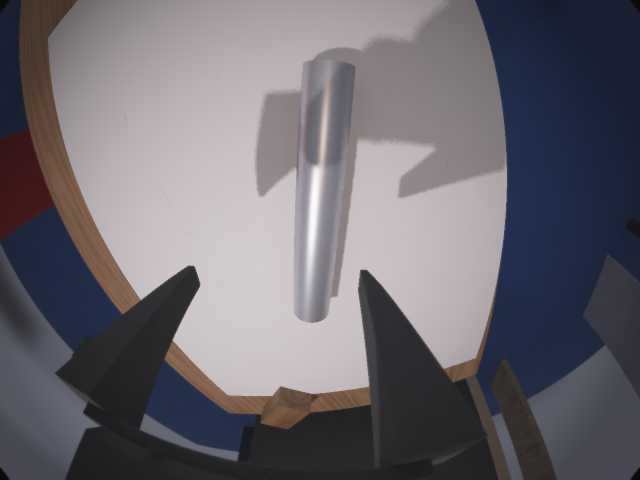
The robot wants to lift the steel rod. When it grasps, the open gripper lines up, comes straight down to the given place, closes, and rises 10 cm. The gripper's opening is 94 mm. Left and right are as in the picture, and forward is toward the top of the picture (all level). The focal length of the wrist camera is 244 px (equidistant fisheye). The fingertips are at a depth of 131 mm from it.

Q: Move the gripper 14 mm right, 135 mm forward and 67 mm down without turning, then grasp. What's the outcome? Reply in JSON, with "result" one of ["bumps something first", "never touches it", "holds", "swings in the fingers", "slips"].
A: {"result": "never touches it"}

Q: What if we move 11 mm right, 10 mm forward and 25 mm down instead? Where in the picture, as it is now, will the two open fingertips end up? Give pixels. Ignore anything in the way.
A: (225, 240) and (373, 241)

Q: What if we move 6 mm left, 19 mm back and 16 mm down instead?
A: (207, 282) and (344, 287)

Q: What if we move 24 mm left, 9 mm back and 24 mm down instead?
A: (186, 263) and (316, 267)
